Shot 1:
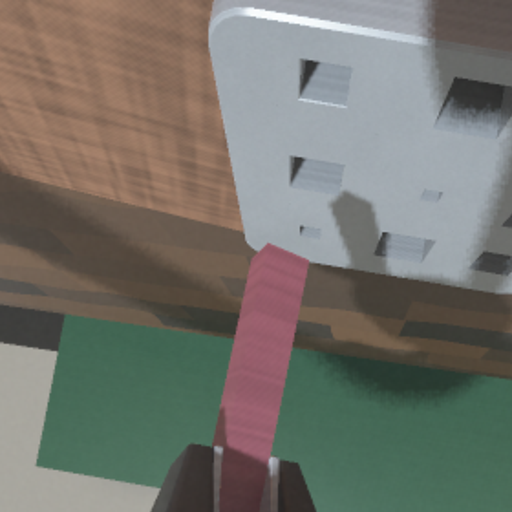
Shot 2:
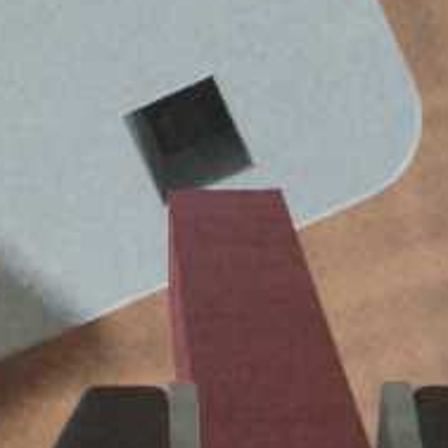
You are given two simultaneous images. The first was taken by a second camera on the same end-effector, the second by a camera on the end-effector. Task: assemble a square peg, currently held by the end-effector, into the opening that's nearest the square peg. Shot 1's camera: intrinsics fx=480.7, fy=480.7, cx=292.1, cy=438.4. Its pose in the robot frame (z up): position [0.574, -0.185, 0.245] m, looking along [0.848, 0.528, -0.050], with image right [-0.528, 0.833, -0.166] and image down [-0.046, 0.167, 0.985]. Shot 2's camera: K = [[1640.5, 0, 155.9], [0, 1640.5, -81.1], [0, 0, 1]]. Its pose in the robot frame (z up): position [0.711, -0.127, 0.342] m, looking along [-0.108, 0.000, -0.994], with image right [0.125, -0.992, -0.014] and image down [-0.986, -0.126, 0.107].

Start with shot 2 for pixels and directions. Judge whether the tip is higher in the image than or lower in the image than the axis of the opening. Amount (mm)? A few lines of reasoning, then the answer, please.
Tip at [224, 243], opening at [187, 140]
Gap along the axis ≈ 42.0 mm
Pushed straight in, it lands at [214, 131]
Its miss has a component of 8.9 px up in the image
Scale that way ≈ 8.62 px/mm
Offset = 8.9 / 8.62 = 1.0 mm
So: 1.0 mm higher
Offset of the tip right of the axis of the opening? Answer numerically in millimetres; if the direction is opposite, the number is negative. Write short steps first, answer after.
Tip at [224, 243], opening at [187, 140]
Gap along the axis ≈ 42.0 mm
Pushed straight in, it lands at [214, 131]
Its miss has a component of 26.9 px right
Scale that way ≈ 8.8 px/mm
Offset = 26.9 / 8.8 = 3.1 mm
So: +3.1
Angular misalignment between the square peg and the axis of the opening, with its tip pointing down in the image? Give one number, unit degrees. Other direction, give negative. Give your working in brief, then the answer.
Tip at [224, 243]
30 mm back along its center line: [254, 386]
If it were straight, that would be at [236, 374]
The difference has a component of 12.4 px down in the image
At about 13.76 px/mm, that's 12.4 / 13.76 = 0.9 mm
Its back end leans asin(0.9 / 30) = 2° that way, so its tip points up in the image
So: -2
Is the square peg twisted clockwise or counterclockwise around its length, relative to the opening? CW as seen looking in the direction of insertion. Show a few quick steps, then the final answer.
Across its tip, its midline runs from [168, 244] to [280, 243]
Matched to the opening, that would run from [173, 267] to [275, 220]
So it's rolled about 25° clockwise
So: clockwise
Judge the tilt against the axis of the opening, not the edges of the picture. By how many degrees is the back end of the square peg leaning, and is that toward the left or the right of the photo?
2°, toward the right.
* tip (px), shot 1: [279, 259]
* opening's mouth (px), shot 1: [324, 84]
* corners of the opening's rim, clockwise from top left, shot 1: [300, 59], [352, 68], [345, 107], [299, 99]
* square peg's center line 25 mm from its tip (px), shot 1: [257, 367]
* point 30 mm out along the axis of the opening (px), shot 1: [302, 211]
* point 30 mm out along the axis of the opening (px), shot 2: [188, 216]
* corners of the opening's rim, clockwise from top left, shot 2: [121, 116], [212, 75], [253, 164], [162, 204]
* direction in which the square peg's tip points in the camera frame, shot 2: [-0.03, -0.14, 0.99]
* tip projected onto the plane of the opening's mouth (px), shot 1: [310, 81]
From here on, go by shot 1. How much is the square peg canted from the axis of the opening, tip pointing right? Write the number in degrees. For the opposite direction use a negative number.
+2
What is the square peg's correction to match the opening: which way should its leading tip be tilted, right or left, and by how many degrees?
Left, 2 degrees
